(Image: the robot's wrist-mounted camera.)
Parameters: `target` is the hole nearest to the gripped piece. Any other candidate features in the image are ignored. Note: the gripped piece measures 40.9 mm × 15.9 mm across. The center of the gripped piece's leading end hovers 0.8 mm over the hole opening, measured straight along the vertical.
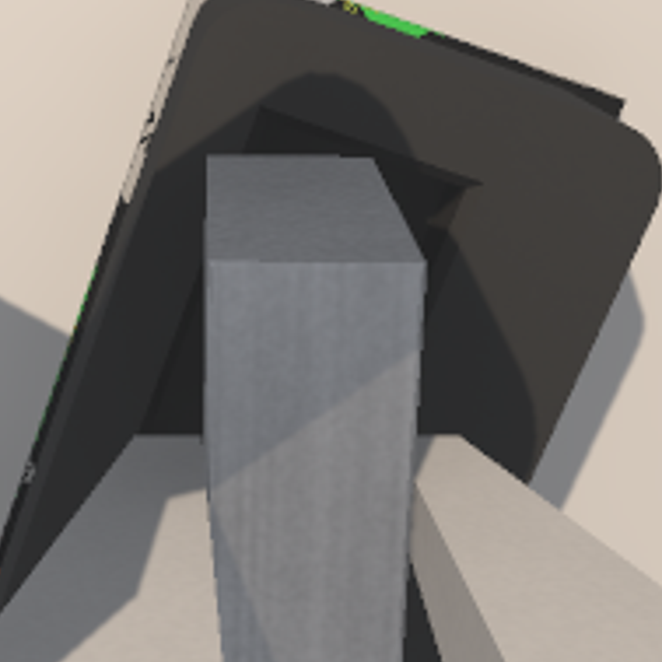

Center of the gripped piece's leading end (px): (282, 353)
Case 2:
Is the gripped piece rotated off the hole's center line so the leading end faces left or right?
Right
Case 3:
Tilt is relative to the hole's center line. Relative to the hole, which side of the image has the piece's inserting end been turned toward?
Right
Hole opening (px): (285, 366)
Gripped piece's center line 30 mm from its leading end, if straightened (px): (316, 484)
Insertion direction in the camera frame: [0.00, -0.28, 0.96]
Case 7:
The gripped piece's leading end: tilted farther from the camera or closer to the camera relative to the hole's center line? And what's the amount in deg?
Closer, 1°
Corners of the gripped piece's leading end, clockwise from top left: (206, 154), (370, 156), (353, 535), (202, 533)
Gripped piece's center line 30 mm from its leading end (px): (303, 490)
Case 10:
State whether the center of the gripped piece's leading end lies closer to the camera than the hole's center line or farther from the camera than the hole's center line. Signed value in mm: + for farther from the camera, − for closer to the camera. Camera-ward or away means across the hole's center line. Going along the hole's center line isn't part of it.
-1.8
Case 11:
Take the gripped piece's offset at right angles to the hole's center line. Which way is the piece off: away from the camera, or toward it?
toward
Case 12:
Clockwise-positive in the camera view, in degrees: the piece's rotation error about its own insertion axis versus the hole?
-19°
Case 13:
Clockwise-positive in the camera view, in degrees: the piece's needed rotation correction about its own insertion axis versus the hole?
19°
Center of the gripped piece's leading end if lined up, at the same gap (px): (286, 369)
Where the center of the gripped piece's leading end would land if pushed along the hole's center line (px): (282, 350)
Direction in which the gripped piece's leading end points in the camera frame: [0.03, -0.30, 0.95]
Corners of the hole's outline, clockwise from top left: (267, 121), (469, 191), (301, 587), (115, 529)
